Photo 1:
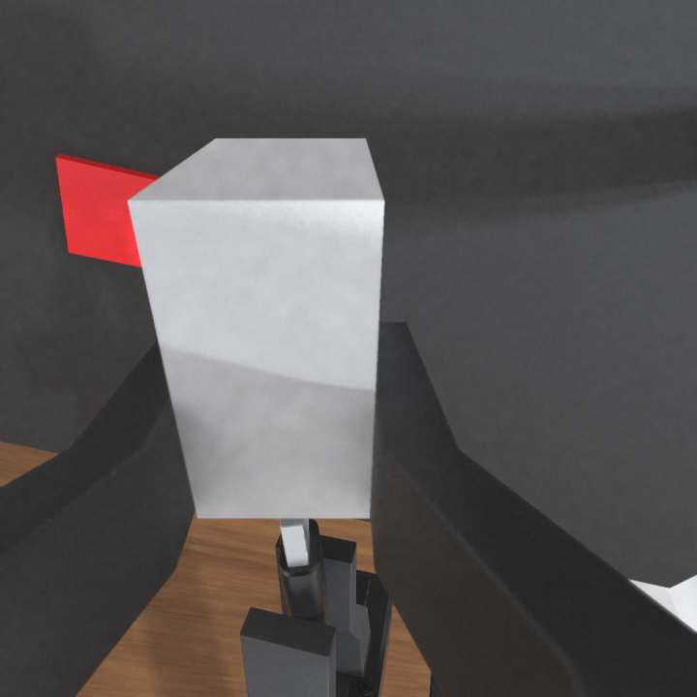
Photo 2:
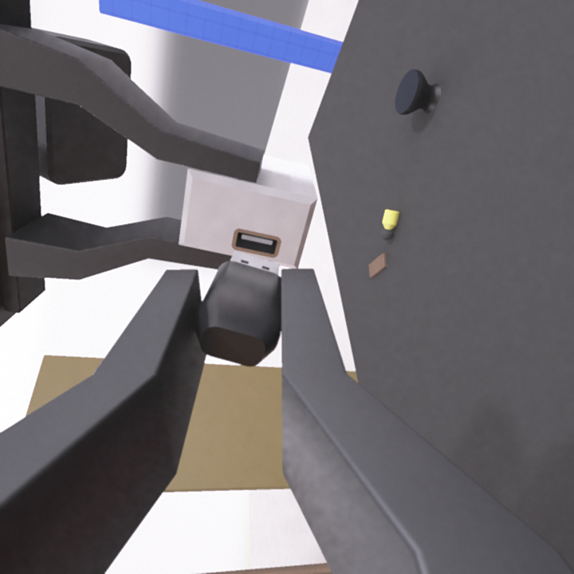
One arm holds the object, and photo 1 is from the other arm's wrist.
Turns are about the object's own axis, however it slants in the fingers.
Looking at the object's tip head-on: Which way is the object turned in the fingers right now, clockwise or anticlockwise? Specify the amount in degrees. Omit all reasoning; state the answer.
17° anticlockwise
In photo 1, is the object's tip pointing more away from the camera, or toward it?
toward
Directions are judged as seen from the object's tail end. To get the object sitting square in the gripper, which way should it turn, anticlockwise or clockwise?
anticlockwise
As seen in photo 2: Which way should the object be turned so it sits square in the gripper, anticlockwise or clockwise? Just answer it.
anticlockwise
